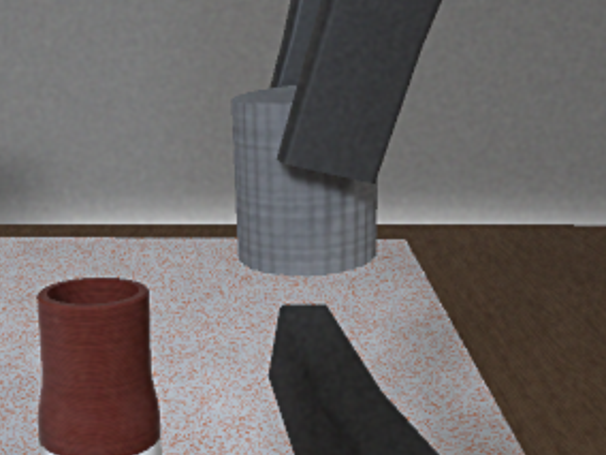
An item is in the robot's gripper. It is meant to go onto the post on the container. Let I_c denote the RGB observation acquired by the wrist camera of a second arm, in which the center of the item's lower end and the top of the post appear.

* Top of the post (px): x=92, y=291
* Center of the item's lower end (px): x=305, y=254
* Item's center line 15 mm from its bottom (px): x=304, y=178
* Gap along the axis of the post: 4.2 mm
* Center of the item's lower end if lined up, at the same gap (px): x=91, y=270
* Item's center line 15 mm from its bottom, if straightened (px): x=308, y=177
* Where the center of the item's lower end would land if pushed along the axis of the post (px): x=304, y=274
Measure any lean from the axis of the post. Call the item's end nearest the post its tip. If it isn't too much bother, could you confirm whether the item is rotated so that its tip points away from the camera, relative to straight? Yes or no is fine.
Yes
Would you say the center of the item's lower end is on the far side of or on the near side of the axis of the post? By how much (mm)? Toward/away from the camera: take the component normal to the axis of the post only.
Far side, 10.3 mm
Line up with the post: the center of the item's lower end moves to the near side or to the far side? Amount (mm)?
Near side, 10.3 mm
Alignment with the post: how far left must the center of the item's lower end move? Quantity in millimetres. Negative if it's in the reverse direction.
41.1
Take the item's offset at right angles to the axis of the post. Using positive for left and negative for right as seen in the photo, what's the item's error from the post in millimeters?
-41.1 mm
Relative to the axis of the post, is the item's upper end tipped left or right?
Left
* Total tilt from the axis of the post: 5°
